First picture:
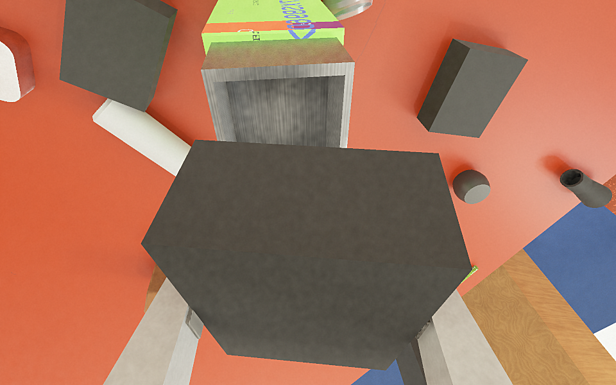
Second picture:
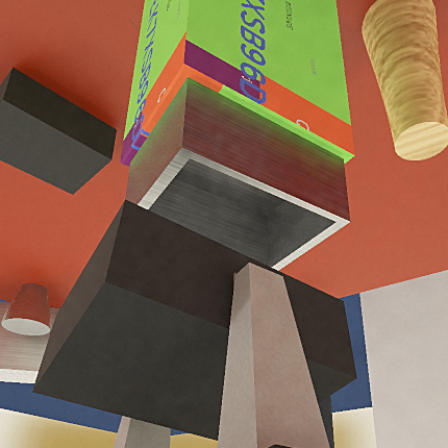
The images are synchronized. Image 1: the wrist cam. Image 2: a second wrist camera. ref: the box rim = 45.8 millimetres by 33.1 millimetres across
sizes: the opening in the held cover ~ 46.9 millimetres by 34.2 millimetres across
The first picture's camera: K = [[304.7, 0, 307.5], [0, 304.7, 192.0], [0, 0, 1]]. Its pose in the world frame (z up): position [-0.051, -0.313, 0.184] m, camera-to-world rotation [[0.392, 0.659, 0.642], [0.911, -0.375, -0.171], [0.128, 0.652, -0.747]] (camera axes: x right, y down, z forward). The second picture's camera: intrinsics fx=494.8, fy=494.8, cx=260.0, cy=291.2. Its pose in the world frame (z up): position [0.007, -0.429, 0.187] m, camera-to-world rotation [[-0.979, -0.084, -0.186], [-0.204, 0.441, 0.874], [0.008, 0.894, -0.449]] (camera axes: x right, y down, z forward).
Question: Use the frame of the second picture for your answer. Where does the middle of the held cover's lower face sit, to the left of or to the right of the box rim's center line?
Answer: Left
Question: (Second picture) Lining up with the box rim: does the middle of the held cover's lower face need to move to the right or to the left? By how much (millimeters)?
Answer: Right, 8 mm
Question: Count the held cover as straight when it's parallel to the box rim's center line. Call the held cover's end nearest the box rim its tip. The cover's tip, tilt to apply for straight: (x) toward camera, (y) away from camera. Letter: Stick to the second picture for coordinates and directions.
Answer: x
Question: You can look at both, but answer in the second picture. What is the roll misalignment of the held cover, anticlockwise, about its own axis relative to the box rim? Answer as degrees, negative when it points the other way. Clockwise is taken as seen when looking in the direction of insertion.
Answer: 0
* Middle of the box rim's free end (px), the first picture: (285, 154)
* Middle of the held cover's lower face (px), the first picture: (312, 234)
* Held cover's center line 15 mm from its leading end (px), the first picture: (306, 300)
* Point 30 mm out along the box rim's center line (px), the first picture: (296, 243)
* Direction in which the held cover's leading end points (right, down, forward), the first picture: [0.09, -0.75, 0.66]
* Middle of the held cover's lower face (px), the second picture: (199, 306)
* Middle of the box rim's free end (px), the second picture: (235, 223)
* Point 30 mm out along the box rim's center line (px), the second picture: (233, 337)
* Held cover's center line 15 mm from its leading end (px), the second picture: (195, 363)
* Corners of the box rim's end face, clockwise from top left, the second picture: (181, 147), (350, 221), (271, 275), (121, 225)
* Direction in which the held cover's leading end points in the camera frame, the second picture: [-0.02, -0.75, 0.66]
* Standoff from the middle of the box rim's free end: 23 mm
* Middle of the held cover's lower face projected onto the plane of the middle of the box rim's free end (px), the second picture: (203, 223)
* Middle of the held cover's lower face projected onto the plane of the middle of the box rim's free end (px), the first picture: (301, 173)
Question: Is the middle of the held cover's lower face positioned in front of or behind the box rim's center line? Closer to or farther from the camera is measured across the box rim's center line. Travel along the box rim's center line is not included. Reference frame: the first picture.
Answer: Behind
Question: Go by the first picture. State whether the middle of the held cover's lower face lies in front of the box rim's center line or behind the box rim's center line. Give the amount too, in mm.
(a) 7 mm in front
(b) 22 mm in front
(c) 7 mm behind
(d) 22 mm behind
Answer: c
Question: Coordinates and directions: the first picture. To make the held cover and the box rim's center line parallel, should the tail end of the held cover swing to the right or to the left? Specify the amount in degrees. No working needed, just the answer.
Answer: Right, 13°
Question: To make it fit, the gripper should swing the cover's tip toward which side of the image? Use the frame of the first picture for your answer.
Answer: Left
